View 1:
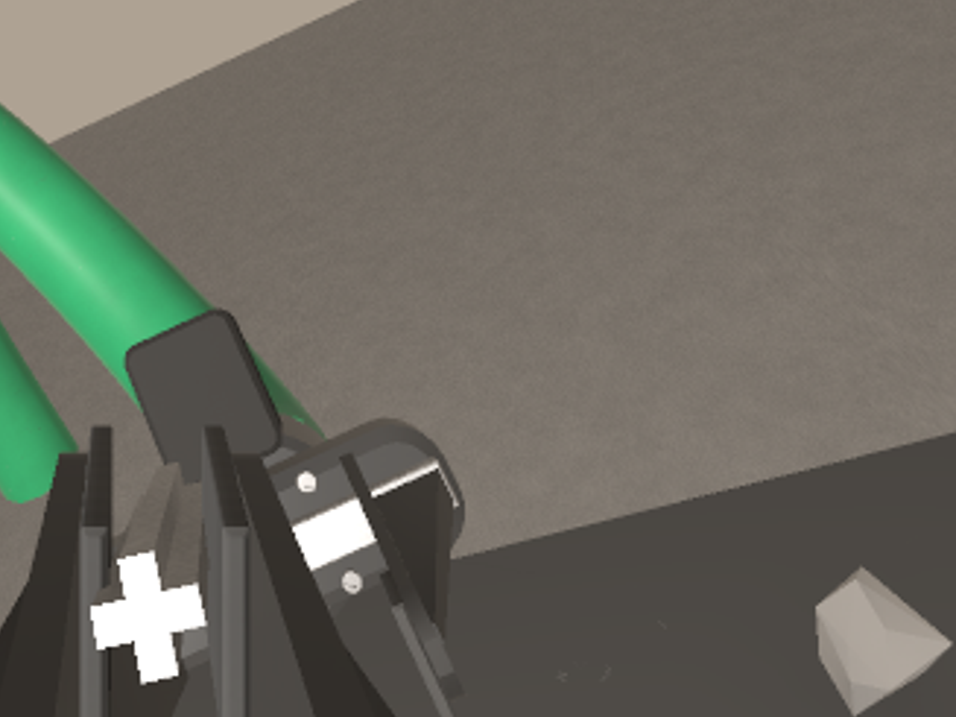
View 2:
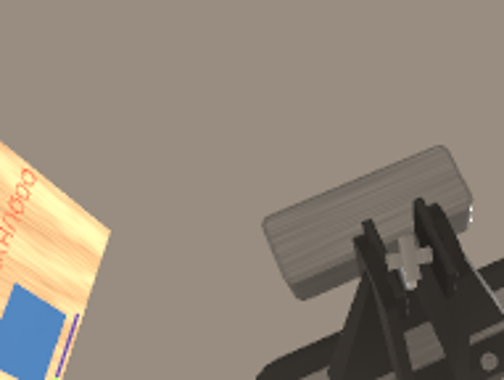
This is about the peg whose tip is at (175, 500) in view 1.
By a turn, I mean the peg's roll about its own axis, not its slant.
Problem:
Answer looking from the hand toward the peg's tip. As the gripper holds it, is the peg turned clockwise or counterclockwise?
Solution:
counterclockwise

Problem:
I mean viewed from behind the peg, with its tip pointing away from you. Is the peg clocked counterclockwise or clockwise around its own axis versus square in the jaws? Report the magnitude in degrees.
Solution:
counterclockwise, 13°

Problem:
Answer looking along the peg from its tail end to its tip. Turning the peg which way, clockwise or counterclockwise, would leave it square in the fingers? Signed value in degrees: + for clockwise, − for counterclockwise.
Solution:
13

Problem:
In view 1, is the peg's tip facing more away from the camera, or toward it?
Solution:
away

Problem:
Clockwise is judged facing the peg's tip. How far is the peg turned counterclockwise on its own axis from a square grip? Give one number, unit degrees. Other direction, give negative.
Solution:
-13

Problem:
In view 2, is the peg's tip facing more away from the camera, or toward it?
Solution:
toward
